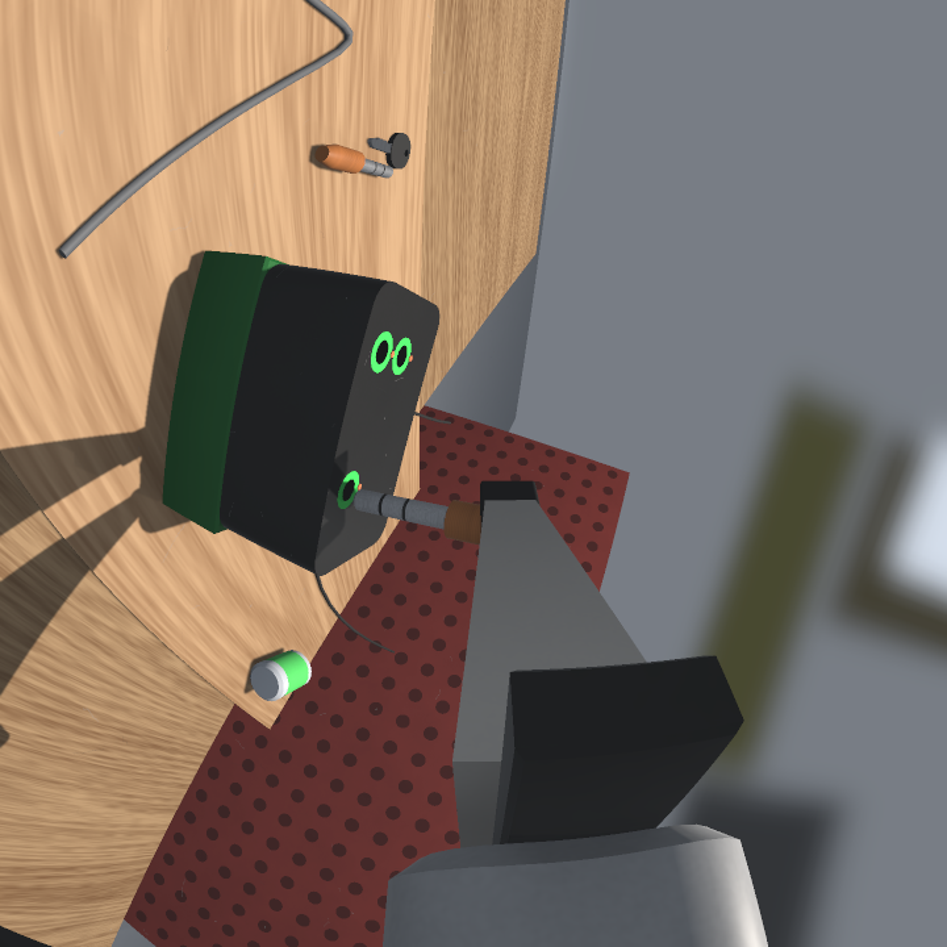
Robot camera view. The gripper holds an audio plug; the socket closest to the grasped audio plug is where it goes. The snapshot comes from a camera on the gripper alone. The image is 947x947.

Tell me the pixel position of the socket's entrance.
(348, 490)
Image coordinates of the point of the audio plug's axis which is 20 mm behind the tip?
(418, 512)
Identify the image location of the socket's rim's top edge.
(352, 479)
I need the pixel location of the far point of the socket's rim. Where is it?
(353, 492)
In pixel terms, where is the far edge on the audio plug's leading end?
(360, 500)
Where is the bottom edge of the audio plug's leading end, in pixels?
(355, 506)
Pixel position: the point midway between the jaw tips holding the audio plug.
(506, 520)
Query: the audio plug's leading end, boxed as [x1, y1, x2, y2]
[353, 491, 361, 506]
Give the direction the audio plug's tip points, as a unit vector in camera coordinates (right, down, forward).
[-0.94, -0.16, 0.29]
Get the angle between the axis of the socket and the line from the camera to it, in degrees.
65
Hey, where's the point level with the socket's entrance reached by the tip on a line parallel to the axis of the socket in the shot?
(351, 496)
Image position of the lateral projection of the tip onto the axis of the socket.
(354, 492)
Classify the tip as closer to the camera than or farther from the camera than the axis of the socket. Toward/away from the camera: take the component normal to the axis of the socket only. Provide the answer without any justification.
Farther
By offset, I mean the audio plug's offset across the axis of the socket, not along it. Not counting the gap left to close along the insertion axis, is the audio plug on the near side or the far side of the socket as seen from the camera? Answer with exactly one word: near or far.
far
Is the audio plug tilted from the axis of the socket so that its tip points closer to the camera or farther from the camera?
Farther
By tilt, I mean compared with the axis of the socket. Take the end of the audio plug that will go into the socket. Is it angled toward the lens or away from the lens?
Away from the lens
